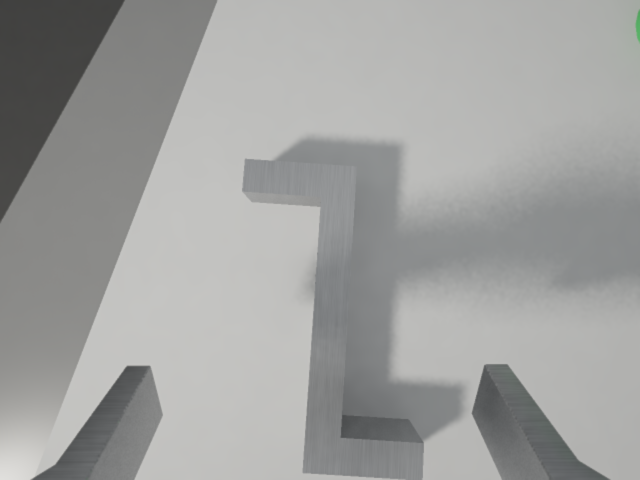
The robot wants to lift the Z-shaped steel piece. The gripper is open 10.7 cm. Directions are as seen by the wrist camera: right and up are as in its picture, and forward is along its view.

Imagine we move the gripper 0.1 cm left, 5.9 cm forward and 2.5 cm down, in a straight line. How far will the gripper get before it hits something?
About 5.5 cm

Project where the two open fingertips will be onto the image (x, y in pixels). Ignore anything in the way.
(209, 391) and (425, 390)

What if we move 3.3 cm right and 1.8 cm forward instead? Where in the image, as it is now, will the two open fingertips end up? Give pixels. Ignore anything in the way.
(264, 372) and (543, 371)
